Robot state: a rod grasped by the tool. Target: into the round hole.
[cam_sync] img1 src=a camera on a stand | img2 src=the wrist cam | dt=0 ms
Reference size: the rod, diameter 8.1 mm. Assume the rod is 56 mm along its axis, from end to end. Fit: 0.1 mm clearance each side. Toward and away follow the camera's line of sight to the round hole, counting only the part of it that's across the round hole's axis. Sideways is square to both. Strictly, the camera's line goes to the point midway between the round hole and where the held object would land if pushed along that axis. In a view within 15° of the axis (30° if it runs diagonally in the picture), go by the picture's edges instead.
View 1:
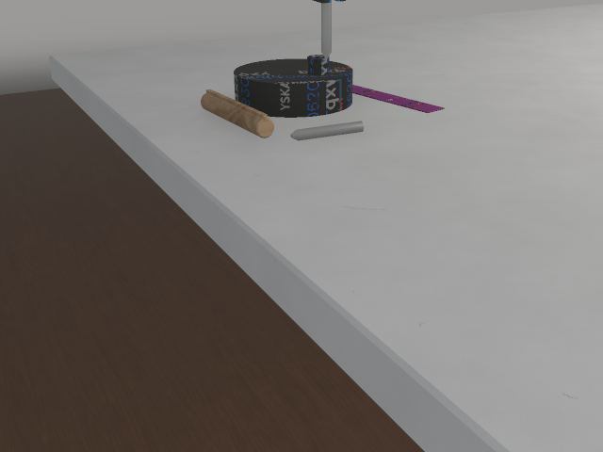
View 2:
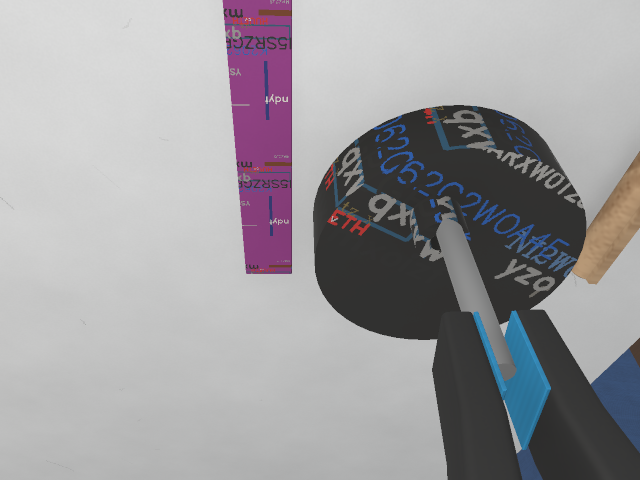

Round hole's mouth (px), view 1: [318, 56]
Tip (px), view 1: [326, 58]
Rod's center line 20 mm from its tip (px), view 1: [326, 32]
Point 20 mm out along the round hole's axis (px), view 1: [318, 31]
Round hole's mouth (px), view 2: [442, 242]
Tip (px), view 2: [445, 221]
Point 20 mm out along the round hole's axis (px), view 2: [455, 288]
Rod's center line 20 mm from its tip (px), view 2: [461, 266]
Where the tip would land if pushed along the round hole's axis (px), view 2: [445, 221]
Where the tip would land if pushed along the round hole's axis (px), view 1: [326, 58]
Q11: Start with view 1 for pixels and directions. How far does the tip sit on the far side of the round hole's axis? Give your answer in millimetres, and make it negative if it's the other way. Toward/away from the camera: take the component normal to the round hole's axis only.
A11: -6.5
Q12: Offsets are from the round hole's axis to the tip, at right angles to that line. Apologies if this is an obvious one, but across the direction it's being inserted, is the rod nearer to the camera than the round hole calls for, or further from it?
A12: nearer
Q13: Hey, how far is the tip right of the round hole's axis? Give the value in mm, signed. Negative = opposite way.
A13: 6.7
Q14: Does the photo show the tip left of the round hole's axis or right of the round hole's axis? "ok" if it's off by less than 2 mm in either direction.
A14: Right
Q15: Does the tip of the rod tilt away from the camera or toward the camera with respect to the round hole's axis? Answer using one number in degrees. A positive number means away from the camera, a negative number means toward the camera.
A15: 2
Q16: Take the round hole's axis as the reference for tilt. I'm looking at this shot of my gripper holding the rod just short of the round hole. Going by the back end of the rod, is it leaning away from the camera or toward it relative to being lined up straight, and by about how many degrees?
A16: Toward the camera, 2°
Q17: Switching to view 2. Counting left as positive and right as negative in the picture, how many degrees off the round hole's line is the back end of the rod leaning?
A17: -2°
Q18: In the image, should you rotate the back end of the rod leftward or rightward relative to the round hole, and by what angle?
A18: Leftward, 2°
